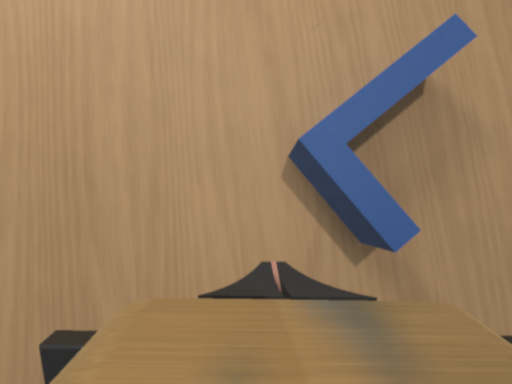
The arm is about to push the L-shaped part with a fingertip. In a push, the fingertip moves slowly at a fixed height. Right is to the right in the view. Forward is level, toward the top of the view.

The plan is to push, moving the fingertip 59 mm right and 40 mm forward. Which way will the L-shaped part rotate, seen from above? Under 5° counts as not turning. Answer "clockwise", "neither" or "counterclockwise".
counterclockwise

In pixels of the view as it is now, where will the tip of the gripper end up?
(383, 194)

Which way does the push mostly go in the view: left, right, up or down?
right

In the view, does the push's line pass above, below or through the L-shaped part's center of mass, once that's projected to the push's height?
Below it
